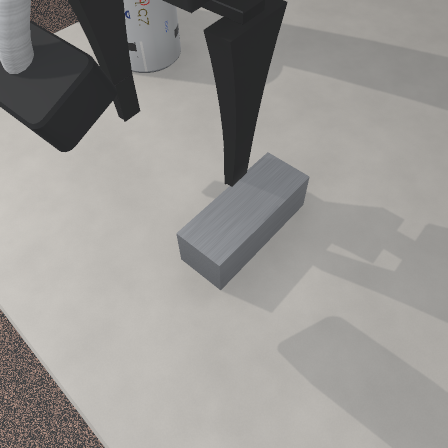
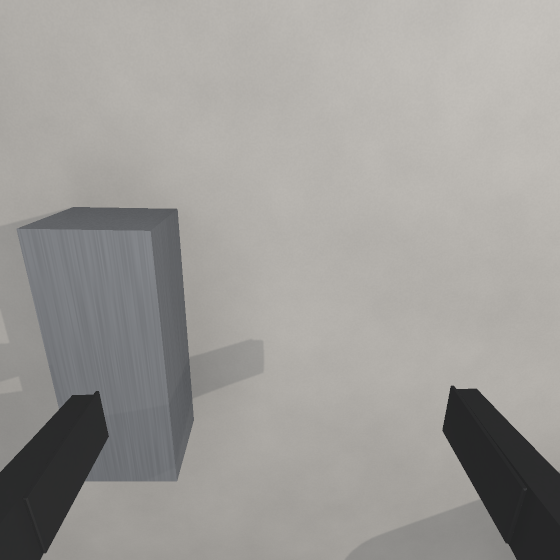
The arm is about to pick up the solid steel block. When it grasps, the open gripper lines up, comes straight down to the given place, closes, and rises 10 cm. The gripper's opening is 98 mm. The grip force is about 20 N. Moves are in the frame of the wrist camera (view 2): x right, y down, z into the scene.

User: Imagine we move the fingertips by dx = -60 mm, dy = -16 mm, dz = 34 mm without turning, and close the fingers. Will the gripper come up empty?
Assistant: No.

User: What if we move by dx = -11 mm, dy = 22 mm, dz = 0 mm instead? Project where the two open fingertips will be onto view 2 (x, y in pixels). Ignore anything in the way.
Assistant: (64, 490) and (407, 484)

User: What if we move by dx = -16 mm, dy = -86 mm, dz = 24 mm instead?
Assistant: (89, 141) and (370, 140)

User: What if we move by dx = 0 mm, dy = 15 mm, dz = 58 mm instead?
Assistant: (165, 401) and (388, 397)

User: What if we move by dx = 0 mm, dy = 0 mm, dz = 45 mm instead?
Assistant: (156, 374) and (397, 370)
